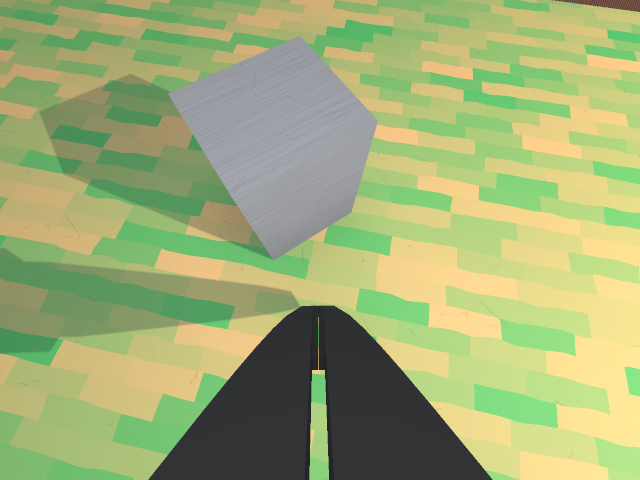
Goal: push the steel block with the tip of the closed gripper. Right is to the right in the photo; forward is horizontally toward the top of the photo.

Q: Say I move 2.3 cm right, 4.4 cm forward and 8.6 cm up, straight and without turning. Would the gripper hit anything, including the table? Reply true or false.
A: false

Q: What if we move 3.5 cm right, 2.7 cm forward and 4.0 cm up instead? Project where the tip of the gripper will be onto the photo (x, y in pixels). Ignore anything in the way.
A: [412, 232]

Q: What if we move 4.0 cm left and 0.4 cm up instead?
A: [234, 310]

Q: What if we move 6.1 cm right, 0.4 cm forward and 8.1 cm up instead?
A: [627, 265]
